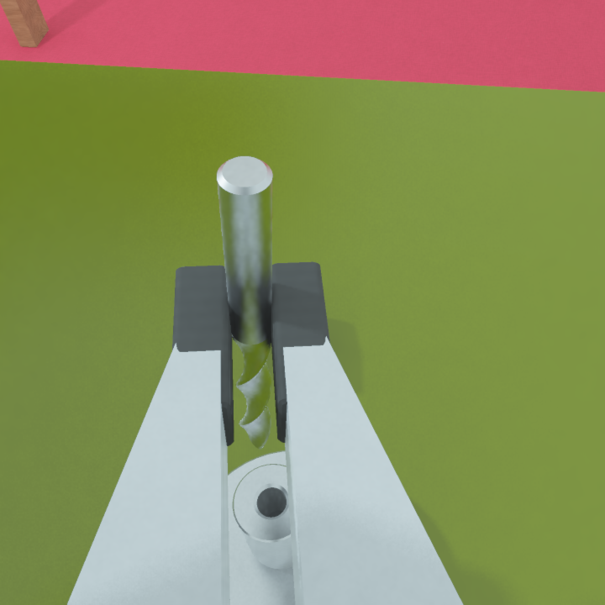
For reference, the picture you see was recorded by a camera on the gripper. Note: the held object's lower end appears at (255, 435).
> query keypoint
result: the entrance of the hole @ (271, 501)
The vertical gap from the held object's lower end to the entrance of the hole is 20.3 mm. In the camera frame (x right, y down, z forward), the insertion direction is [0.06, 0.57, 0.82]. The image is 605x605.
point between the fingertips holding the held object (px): (249, 289)
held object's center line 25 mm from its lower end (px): (253, 380)
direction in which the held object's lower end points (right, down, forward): [-0.04, 0.58, 0.81]
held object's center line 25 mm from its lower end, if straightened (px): (239, 382)

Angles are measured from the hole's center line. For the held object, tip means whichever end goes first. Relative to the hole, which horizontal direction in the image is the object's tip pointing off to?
Left

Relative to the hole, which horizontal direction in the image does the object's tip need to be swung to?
Right

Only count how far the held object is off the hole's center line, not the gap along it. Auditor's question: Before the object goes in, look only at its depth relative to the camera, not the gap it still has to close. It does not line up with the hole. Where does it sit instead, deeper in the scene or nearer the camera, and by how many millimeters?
Deeper in the scene, 8.3 mm

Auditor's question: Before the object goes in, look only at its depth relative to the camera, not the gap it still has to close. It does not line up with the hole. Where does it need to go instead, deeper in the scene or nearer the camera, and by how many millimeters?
Nearer the camera, 8.3 mm
